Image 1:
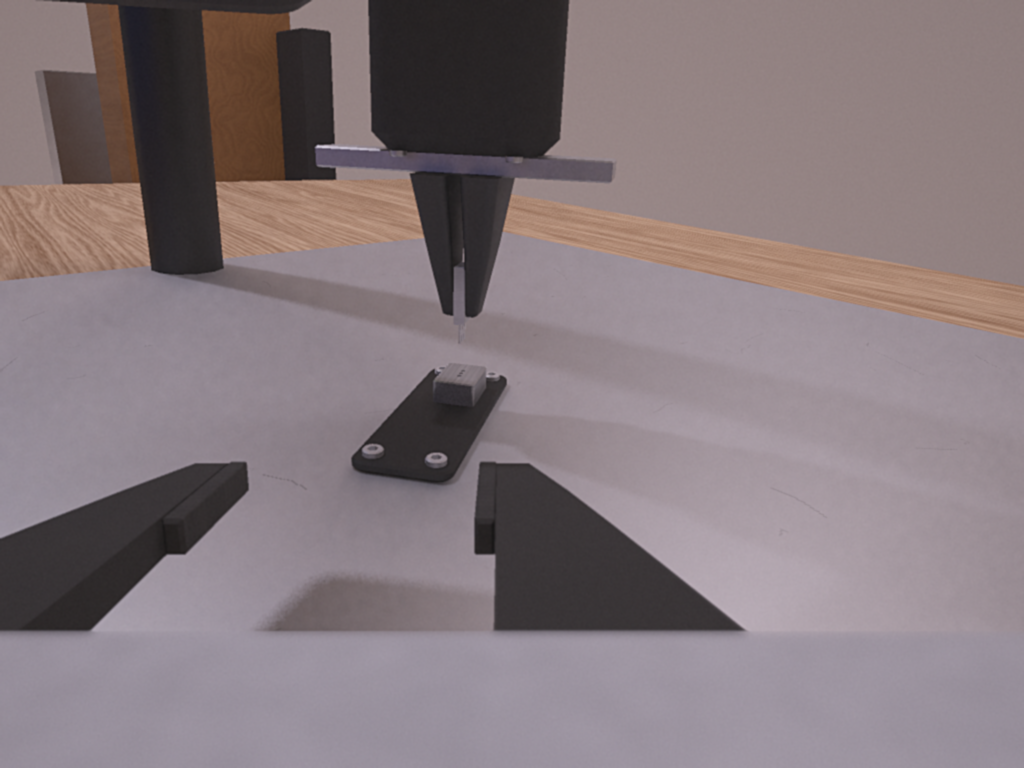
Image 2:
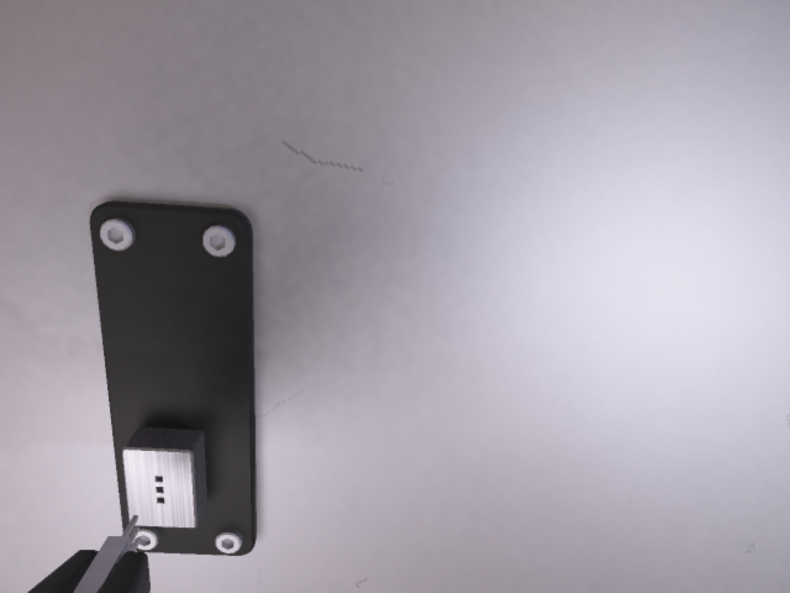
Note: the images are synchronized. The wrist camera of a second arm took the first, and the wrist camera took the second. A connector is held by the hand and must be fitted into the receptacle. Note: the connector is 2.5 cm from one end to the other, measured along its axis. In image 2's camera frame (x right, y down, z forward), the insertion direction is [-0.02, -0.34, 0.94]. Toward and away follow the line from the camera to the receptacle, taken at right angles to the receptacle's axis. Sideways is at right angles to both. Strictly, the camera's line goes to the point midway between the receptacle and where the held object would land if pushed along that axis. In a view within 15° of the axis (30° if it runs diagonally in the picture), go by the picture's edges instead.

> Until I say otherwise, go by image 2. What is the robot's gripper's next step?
It's lined up and straight, so slide it straight in.
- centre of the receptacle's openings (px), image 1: x=460, y=373
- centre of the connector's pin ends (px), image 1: x=461, y=341
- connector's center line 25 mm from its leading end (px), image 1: x=463, y=265
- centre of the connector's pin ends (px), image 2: x=137, y=528
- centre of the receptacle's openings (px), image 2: x=159, y=489
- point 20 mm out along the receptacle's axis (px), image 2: x=116, y=565
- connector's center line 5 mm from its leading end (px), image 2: x=125, y=548
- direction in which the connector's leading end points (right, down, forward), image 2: [-0.03, -0.34, 0.94]
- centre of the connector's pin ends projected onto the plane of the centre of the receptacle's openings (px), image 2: x=159, y=488
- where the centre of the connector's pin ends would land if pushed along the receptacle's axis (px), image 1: x=460, y=373
